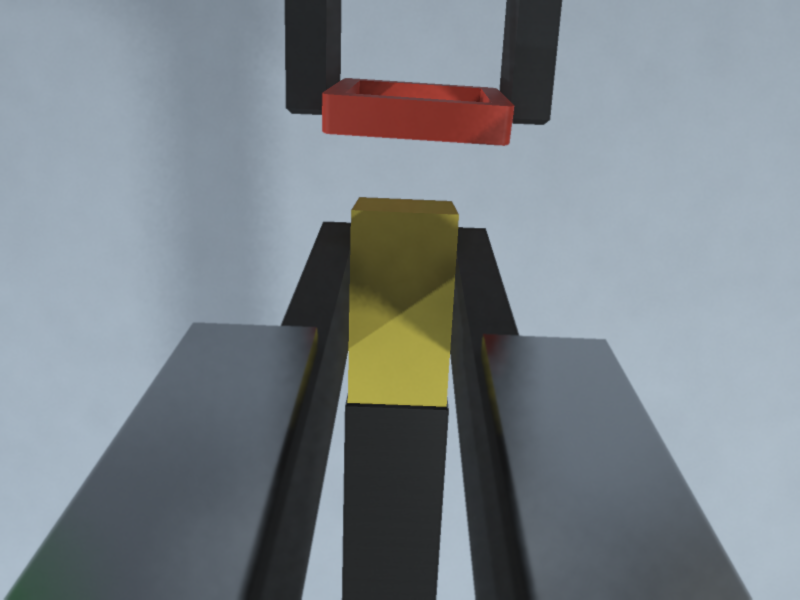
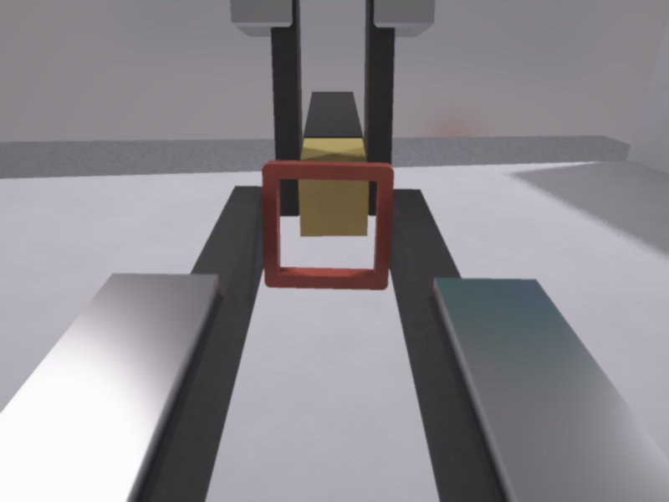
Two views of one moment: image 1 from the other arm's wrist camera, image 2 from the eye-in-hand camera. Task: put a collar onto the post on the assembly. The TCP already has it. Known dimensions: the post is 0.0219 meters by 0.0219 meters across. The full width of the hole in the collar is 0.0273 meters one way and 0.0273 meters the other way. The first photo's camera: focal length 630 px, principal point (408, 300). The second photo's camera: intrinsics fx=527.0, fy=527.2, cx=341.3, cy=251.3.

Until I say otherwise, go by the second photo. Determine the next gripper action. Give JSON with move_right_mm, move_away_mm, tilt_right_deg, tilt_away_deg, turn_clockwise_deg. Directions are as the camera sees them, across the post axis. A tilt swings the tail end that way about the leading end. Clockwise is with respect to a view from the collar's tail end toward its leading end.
{"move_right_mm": 1.8, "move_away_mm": 0.8, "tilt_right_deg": 1, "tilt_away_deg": 8, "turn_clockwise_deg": -1}
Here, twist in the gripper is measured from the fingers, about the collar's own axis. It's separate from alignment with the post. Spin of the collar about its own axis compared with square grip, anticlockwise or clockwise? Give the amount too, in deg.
0.1° clockwise
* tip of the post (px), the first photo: (405, 205)
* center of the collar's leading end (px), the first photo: (417, 125)
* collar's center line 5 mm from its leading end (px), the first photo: (418, 101)
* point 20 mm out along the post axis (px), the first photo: (409, 109)
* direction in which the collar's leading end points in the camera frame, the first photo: [-0.06, 0.91, 0.41]
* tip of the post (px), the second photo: (333, 204)
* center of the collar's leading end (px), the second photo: (327, 222)
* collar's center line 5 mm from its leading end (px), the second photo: (327, 227)
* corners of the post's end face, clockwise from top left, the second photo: (298, 171), (369, 171), (367, 236), (300, 236)
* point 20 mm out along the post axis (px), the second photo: (334, 230)
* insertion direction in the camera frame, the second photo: [-0.02, -0.43, 0.90]
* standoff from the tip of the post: 16.8 mm
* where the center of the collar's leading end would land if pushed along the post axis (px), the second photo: (328, 202)
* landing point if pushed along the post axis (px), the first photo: (413, 206)
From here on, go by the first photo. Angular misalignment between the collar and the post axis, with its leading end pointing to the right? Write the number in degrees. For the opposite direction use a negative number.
-1.1
